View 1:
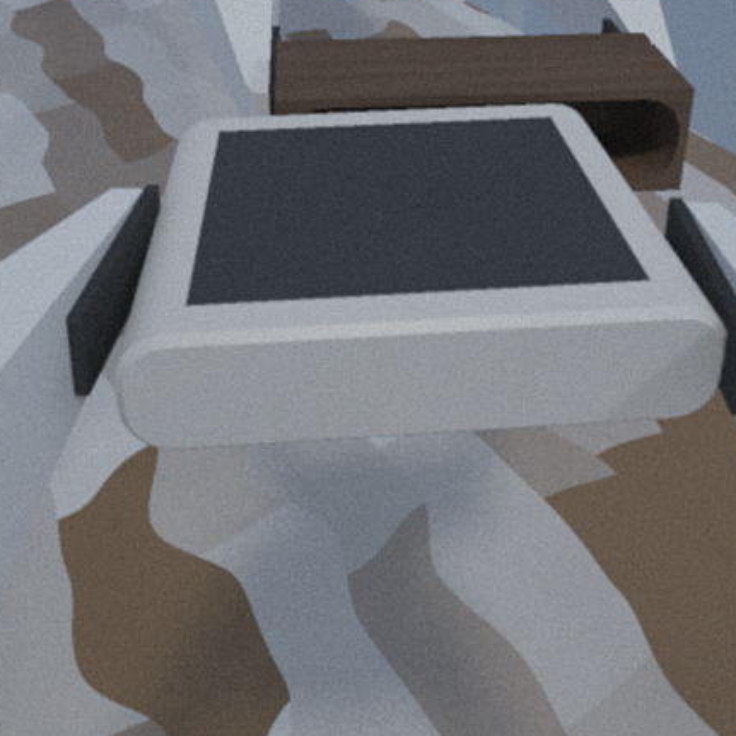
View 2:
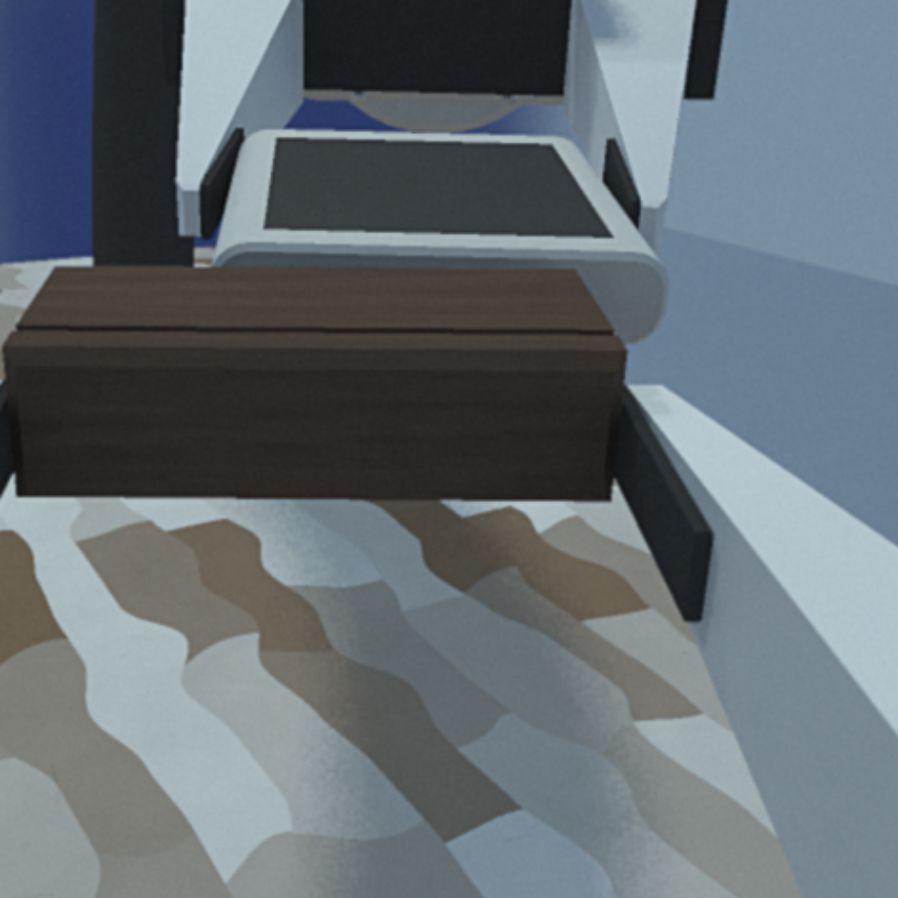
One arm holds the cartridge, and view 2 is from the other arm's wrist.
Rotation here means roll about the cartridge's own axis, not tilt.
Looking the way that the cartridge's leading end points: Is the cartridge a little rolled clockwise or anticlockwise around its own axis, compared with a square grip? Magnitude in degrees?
2° anticlockwise
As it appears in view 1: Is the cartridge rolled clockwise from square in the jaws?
No
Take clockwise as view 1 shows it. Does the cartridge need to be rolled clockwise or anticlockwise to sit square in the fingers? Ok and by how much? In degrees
2° clockwise
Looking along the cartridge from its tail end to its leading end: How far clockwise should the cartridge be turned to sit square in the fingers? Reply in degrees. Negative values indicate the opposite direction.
2
